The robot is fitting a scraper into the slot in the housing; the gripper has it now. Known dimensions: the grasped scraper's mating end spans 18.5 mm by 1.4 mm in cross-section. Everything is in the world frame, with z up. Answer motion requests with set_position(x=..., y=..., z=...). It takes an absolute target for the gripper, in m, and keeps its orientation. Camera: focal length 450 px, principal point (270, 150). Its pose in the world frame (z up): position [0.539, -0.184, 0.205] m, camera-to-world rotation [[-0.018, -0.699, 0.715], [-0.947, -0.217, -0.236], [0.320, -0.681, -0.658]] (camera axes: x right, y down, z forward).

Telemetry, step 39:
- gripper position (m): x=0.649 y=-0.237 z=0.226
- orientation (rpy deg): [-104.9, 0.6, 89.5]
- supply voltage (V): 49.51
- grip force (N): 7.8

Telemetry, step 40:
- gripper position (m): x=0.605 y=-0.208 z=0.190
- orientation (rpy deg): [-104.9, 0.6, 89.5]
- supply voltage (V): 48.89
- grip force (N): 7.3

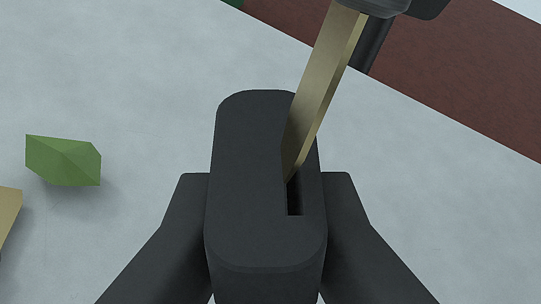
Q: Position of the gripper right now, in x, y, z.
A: x=0.605 y=-0.208 z=0.190

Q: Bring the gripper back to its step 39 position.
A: set_position(x=0.649, y=-0.237, z=0.226)

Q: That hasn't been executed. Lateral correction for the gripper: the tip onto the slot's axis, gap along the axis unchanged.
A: set_position(x=0.606, y=-0.210, z=0.191)

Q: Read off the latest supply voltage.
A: 48.89 V
